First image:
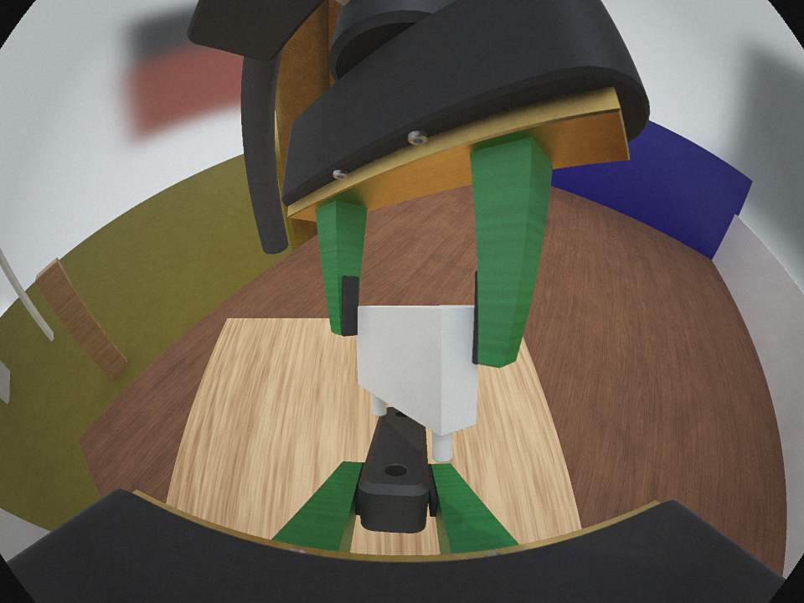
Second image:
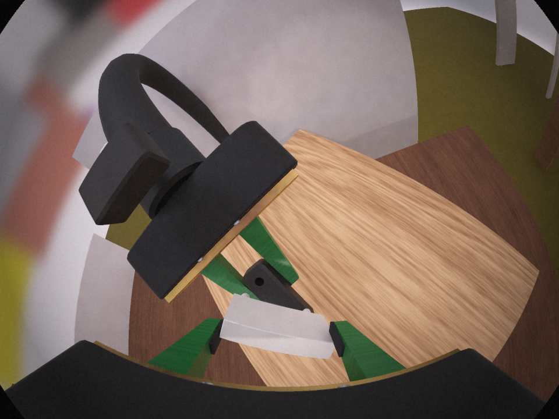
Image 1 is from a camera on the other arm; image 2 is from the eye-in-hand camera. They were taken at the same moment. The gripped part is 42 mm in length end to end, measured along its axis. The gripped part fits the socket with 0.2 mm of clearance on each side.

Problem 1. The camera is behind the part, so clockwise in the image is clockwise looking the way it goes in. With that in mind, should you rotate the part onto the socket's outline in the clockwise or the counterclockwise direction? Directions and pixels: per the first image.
Rotate it in the clockwise direction.
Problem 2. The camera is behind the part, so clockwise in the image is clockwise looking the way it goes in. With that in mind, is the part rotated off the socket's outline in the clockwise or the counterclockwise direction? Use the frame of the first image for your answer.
It's rotated off in the counterclockwise direction.
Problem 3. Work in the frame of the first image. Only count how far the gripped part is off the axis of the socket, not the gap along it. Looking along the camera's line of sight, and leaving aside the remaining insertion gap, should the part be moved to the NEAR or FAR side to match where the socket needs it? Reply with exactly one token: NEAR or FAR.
FAR
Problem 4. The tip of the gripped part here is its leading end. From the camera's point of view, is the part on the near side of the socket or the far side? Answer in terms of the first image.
The near side.
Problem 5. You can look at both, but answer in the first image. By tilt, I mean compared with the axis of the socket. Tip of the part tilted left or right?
Right
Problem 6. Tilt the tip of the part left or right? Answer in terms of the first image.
Left
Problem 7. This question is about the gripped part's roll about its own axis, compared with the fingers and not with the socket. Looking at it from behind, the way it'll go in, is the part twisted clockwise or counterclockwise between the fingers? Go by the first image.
clockwise
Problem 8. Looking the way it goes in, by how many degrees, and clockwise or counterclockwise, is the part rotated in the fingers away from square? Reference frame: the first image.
It's rotated 16° clockwise away from square.
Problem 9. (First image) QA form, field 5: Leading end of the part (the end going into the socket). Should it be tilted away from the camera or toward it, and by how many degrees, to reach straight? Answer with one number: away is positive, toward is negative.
2°
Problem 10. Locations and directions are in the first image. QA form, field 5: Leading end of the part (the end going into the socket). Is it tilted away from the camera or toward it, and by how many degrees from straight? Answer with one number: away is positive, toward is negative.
-2°
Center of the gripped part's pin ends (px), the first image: (405, 433)
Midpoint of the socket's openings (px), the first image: (399, 436)
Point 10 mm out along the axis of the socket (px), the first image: (400, 410)
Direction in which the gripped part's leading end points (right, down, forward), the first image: [0.02, 1.00, 0.00]
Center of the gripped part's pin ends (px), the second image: (276, 305)
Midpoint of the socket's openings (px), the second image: (280, 303)
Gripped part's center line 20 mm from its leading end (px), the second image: (277, 320)
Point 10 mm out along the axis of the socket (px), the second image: (280, 311)
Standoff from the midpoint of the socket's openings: 2 mm
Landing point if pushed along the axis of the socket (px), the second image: (276, 303)
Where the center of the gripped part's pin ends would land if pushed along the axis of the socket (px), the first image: (405, 439)
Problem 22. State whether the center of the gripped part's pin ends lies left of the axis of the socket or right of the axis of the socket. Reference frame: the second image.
Left
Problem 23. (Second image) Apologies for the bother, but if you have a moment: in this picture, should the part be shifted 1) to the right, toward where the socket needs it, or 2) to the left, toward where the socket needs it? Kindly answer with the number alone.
1
